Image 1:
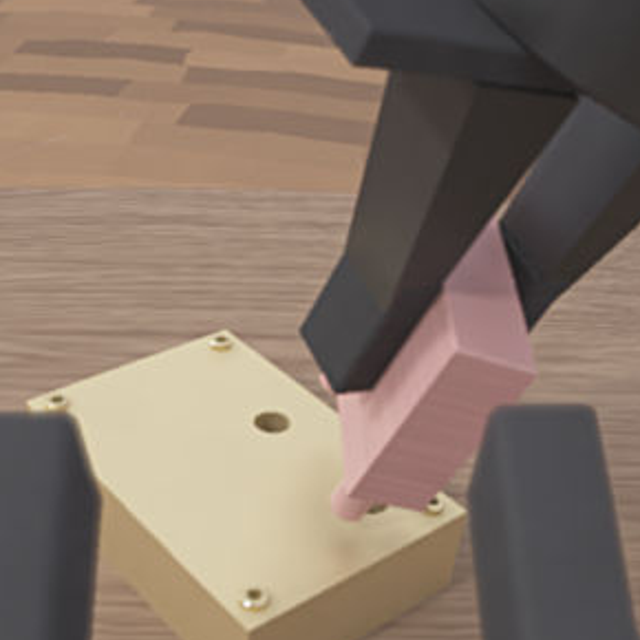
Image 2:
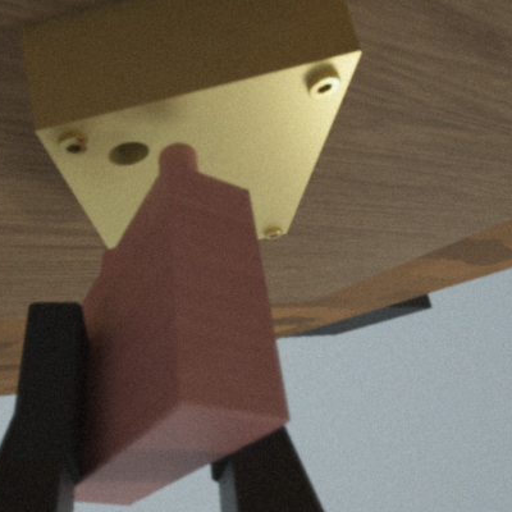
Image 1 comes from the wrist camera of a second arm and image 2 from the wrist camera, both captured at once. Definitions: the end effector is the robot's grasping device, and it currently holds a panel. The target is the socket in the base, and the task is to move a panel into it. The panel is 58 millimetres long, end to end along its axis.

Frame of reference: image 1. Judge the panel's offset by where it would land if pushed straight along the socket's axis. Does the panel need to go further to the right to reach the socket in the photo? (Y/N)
N
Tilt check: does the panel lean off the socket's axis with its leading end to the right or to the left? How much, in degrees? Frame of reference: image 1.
19° left
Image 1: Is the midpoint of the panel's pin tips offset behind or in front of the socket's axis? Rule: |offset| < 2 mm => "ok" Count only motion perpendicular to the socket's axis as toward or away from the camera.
In front
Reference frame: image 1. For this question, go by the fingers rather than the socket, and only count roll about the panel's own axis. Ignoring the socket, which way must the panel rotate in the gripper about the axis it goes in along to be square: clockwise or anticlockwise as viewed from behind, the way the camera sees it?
anticlockwise
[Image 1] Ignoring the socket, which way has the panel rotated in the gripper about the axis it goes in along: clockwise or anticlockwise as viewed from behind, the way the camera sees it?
clockwise
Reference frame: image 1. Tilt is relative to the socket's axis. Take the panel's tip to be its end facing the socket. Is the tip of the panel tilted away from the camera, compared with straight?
Yes
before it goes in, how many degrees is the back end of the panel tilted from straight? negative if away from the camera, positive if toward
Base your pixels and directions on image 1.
+11°
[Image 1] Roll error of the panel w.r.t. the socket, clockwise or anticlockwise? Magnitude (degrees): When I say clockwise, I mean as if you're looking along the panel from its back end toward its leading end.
34° clockwise
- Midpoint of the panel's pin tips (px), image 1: (340, 443)
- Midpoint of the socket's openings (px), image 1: (318, 459)
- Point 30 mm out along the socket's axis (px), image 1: (331, 345)
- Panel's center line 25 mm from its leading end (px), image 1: (392, 368)
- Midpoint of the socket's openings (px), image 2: (140, 189)
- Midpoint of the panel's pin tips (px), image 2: (143, 212)
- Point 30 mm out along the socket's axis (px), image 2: (163, 308)
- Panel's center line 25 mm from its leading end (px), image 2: (145, 304)
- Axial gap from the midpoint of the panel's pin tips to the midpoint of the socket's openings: 8.8 mm
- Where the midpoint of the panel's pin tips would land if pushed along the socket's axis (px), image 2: (137, 177)
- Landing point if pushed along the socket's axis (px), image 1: (336, 474)
